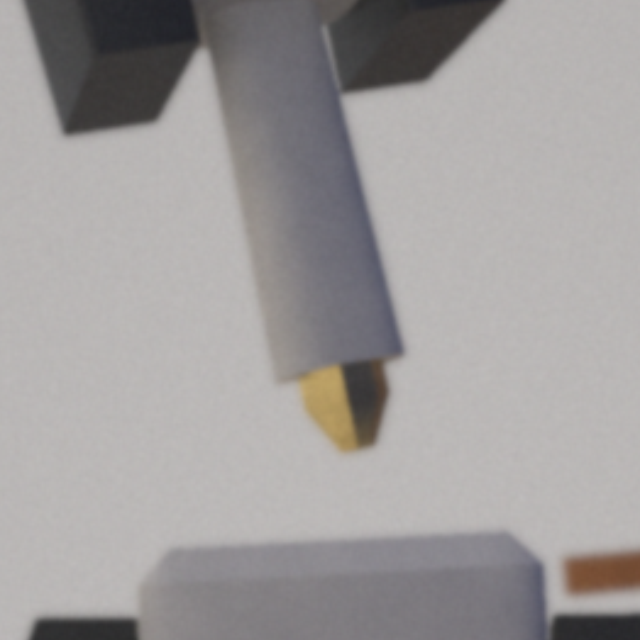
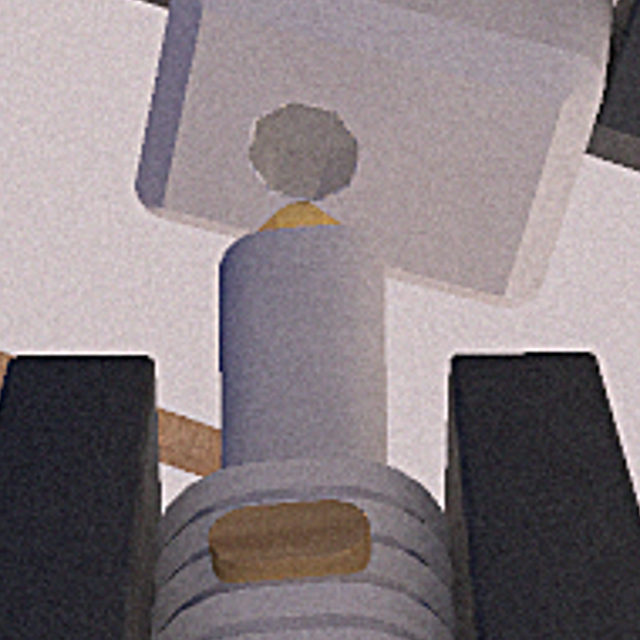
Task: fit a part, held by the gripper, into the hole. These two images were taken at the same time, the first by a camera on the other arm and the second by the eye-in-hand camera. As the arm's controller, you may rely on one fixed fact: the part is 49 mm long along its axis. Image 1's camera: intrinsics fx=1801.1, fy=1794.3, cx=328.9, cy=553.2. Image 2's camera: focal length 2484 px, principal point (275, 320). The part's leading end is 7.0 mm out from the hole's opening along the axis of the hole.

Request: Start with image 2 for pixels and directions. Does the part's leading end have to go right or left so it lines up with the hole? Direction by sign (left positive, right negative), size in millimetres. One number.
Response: 1
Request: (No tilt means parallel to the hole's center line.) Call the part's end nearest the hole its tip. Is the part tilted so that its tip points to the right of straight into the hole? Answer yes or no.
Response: no
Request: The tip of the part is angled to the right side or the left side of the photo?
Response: It is angled to the left side.
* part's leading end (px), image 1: (358, 449)
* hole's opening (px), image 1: (379, 539)
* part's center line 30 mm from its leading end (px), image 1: (272, 69)
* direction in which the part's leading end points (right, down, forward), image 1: [0.22, 0.98, -0.01]
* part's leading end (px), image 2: (301, 217)
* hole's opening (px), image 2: (302, 153)
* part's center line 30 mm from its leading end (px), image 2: (304, 512)
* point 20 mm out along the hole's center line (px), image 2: (250, 312)
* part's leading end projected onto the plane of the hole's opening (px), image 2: (318, 165)
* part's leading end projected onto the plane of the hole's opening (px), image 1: (363, 540)
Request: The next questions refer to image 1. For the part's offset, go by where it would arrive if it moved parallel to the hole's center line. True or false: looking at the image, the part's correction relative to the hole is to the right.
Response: True
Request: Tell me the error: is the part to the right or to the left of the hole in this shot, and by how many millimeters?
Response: To the left, 1 millimeter
